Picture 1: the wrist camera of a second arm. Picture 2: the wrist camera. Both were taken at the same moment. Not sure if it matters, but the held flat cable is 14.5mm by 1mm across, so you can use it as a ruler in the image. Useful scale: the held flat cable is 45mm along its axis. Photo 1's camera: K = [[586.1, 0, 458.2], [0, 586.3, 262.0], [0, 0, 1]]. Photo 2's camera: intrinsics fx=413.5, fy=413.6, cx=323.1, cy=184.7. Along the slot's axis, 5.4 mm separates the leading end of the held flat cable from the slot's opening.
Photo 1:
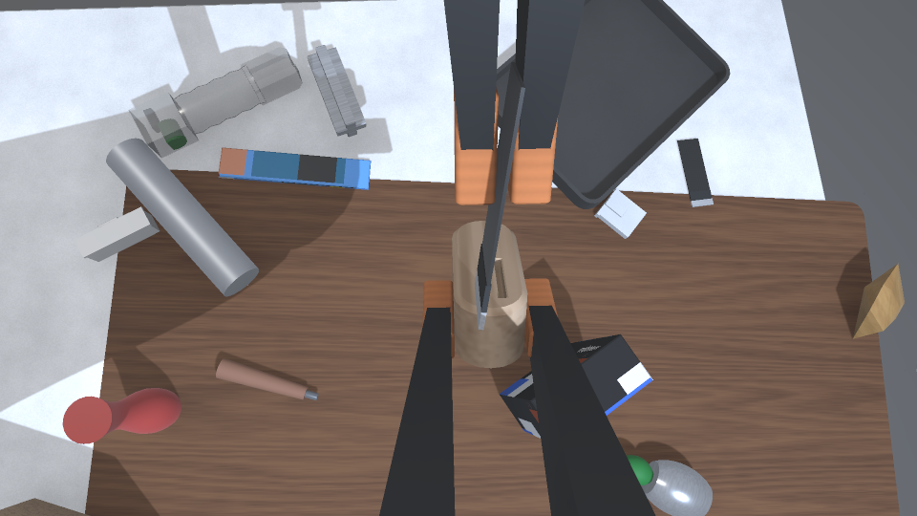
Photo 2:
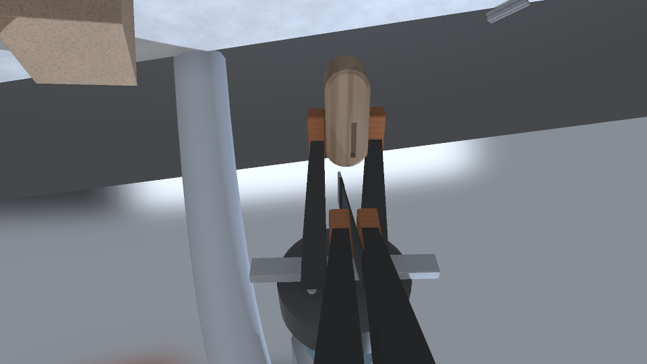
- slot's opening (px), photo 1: (500, 277)
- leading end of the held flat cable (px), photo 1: (478, 306)
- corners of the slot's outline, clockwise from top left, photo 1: (493, 258), (501, 258), (507, 297), (498, 297)
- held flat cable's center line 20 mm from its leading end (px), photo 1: (493, 217)
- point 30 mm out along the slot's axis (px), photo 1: (505, 153)
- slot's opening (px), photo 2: (353, 140)
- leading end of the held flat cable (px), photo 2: (338, 186)
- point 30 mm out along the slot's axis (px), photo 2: (360, 185)
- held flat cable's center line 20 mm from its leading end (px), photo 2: (347, 218)
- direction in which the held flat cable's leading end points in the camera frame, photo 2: [-0.13, -0.56, 0.82]
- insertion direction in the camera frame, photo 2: [-0.01, -0.57, 0.82]
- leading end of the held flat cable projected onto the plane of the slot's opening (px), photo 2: (338, 179)
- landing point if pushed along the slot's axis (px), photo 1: (478, 327)
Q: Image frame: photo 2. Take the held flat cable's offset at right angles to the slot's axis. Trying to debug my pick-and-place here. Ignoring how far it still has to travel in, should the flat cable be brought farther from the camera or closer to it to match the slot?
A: Closer
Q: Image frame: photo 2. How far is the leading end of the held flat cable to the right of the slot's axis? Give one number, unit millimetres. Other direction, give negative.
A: -7.5
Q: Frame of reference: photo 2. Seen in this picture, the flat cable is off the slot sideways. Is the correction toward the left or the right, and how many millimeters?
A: Toward the right, 7.5 mm
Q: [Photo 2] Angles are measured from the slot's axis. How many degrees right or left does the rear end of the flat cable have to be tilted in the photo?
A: 6.9° left.
